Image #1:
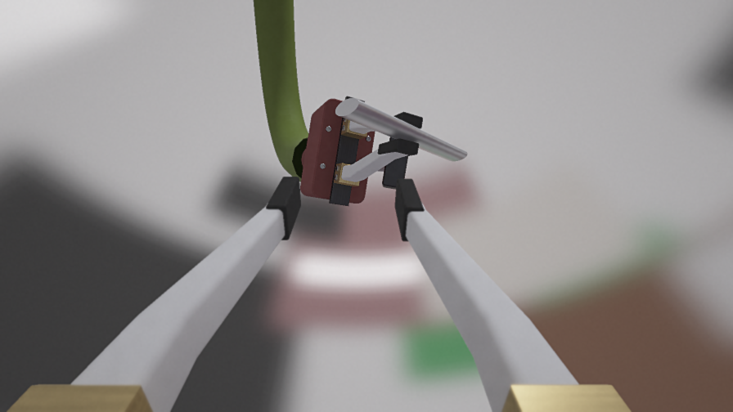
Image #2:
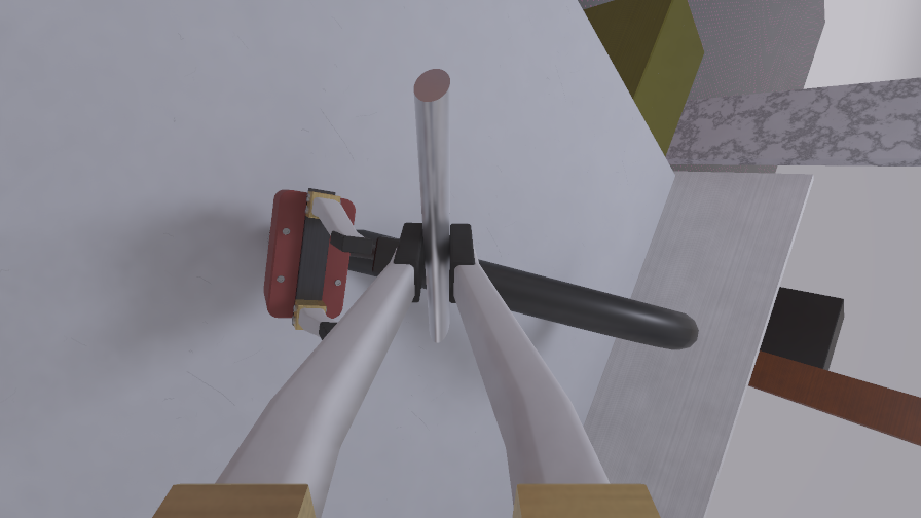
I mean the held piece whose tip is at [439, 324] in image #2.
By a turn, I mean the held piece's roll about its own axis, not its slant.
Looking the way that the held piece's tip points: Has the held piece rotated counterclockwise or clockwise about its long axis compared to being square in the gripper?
Clockwise
